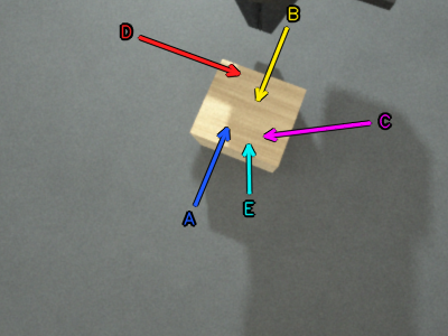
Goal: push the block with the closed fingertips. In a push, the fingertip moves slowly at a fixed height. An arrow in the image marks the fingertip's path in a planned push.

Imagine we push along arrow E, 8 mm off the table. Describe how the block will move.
It slides along with almost no turn.
